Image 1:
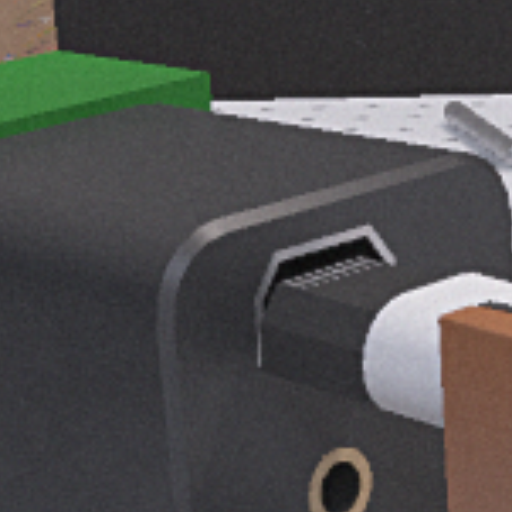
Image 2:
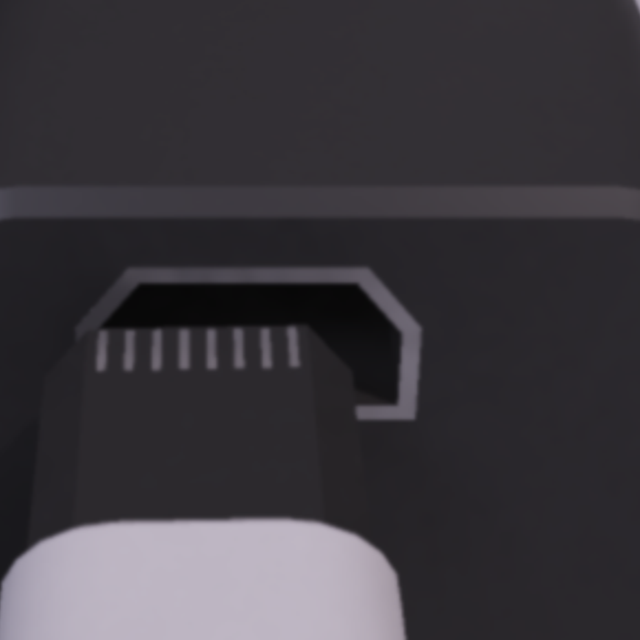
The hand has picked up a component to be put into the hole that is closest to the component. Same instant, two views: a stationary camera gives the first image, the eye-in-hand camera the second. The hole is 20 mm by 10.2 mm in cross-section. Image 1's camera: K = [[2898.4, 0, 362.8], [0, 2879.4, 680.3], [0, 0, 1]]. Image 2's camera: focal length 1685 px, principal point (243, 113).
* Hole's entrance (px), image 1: (326, 290)
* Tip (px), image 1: (320, 310)
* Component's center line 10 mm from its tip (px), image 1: (382, 327)
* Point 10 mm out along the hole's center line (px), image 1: (386, 303)
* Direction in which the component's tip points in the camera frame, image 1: [-0.71, -0.28, 0.64]
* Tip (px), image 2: (198, 382)
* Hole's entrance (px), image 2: (248, 345)
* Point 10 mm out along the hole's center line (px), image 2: (248, 451)
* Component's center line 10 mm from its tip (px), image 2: (199, 499)
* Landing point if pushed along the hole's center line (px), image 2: (199, 360)
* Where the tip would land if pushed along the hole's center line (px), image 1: (307, 307)

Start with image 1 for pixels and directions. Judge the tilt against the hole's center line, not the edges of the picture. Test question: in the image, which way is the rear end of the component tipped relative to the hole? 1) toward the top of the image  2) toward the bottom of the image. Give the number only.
2

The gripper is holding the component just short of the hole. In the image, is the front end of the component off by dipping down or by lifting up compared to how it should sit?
up

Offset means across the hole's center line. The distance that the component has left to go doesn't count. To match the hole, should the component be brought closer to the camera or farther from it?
Farther

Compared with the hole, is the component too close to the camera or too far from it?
Too close

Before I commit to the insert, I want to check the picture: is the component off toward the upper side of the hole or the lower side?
It's off toward the lower side in the picture.

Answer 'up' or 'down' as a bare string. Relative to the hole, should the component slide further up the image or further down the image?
up

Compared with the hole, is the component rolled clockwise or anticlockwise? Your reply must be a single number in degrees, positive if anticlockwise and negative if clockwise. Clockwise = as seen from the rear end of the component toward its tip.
0

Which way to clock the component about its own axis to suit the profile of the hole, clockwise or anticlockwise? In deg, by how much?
0°

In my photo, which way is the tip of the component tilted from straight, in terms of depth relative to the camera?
Toward the camera

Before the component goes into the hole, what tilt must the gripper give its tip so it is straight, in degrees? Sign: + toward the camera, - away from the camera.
-3°

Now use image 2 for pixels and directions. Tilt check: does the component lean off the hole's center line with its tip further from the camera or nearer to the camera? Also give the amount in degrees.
3° nearer

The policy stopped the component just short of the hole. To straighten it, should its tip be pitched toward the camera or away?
Its tip should be pitched away from the camera.

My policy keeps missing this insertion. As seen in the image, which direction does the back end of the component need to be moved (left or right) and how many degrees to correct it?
Left, 2 degrees

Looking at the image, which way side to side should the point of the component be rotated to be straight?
Right

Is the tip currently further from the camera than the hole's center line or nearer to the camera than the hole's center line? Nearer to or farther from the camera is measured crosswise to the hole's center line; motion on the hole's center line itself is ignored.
Further

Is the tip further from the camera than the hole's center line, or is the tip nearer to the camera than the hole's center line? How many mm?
1 mm further
